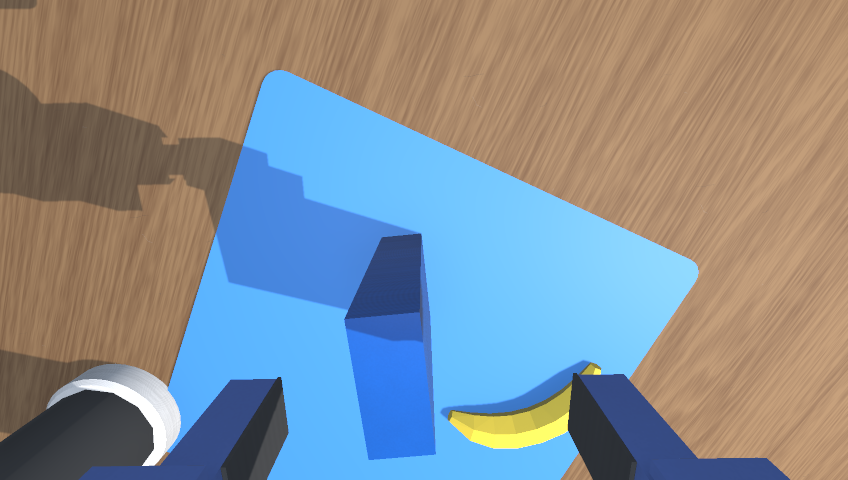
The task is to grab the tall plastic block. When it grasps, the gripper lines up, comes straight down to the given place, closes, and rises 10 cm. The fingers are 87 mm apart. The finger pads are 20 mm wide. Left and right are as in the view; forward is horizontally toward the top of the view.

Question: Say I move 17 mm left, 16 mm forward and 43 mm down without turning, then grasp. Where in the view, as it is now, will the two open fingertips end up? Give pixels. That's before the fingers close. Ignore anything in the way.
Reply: (278, 298) and (489, 295)

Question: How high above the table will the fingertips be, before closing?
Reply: 108 mm

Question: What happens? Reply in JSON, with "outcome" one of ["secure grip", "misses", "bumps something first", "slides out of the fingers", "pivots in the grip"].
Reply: {"outcome": "secure grip"}

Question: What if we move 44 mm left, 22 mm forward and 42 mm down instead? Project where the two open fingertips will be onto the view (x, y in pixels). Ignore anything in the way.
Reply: (211, 286) and (426, 283)

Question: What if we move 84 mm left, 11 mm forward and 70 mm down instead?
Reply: (165, 285) and (343, 282)

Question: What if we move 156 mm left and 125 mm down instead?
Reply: (115, 269) and (250, 267)

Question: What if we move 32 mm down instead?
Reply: (315, 348) and (537, 345)

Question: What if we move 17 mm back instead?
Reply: (290, 449) and (564, 446)

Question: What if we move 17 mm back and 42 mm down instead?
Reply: (325, 370) and (527, 367)
